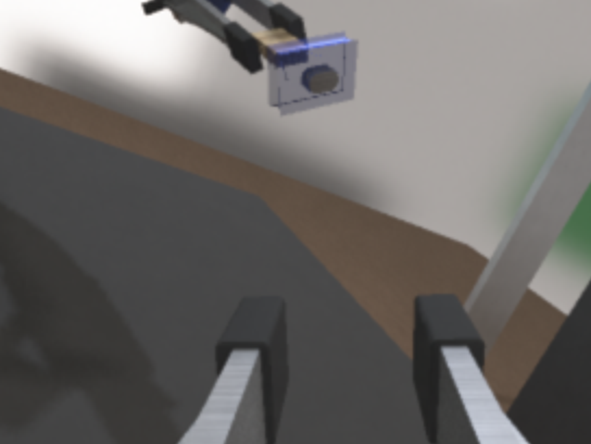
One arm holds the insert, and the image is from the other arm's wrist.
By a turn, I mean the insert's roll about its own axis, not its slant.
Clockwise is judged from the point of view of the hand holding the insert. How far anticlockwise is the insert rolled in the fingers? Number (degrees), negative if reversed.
13
